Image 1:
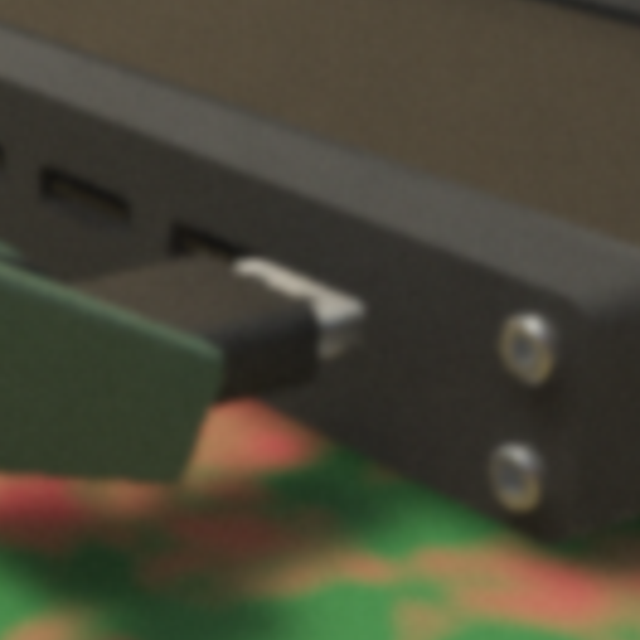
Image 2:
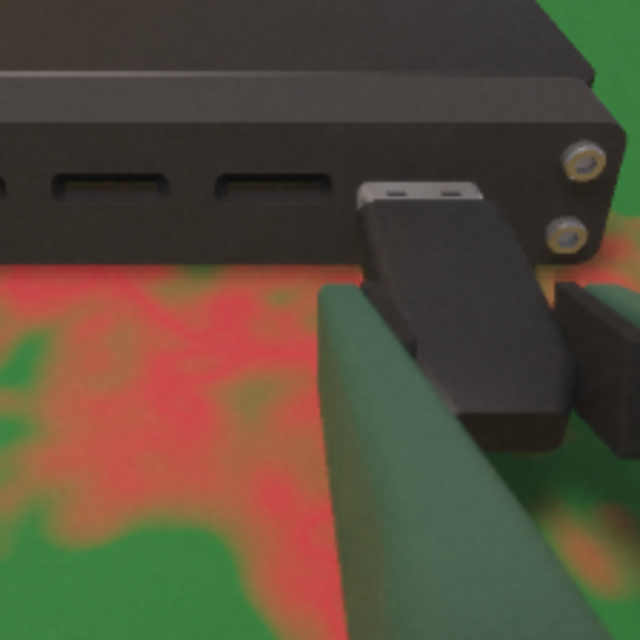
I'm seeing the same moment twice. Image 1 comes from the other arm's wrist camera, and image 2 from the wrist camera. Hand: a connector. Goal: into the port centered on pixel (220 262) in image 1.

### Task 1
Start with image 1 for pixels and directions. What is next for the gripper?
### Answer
Move the connector 5.8 mm toward the top of the picture and 17.0 mm further from the camera. Then guide it straight in.
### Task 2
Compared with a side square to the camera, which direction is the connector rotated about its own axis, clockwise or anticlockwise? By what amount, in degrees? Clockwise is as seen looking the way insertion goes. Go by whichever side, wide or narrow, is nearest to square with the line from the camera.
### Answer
27.8° clockwise
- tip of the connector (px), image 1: [306, 303]
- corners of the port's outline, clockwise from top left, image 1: [169, 216], [275, 261], [272, 309], [167, 262]
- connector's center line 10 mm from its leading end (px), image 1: [225, 324]
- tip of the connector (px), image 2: [417, 196]
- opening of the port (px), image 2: [274, 189]
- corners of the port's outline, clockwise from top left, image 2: [215, 173], [334, 173], [331, 204], [214, 204]
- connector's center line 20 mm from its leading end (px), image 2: [454, 298]
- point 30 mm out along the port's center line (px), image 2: [292, 345]
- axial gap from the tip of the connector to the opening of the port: 5.4 mm
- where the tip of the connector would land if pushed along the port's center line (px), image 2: [408, 173]
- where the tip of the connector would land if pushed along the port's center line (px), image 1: [348, 292]
